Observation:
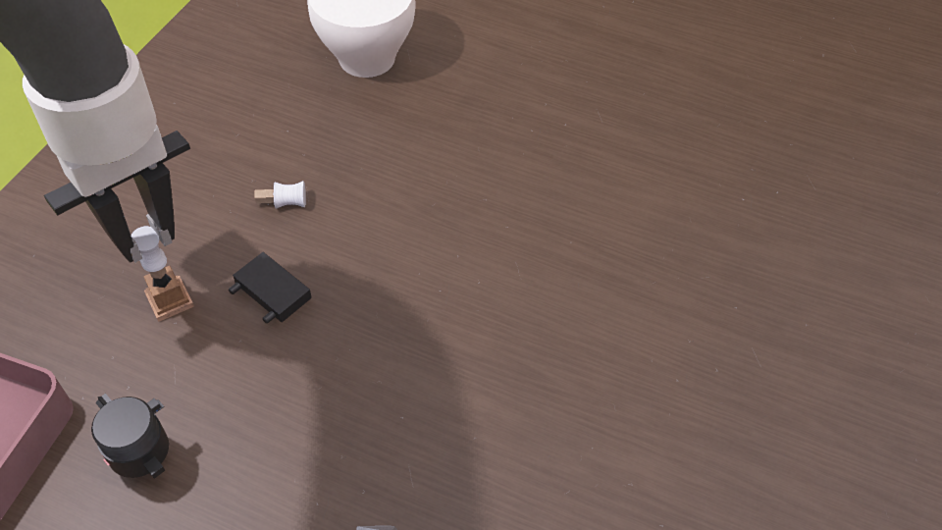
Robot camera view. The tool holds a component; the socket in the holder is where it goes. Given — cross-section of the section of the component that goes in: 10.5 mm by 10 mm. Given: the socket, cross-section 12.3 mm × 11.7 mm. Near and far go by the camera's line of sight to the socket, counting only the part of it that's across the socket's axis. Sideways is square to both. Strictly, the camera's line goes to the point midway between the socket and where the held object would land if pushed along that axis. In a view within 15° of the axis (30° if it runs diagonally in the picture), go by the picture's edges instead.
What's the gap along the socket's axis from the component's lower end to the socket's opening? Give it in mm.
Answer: 9 mm
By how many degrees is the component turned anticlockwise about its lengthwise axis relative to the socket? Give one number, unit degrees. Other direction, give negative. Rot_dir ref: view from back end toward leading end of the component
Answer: -1
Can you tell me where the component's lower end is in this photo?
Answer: (158, 273)
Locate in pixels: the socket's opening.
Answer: (161, 280)
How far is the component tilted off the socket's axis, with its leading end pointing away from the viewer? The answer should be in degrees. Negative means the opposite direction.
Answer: -1
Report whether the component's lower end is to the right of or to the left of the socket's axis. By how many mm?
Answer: 0 mm
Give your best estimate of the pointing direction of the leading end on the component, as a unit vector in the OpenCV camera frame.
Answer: [-0.02, 0.62, 0.78]
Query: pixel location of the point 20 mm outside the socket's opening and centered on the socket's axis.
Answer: (154, 262)
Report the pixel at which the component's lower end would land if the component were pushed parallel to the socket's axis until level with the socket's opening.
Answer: (161, 281)
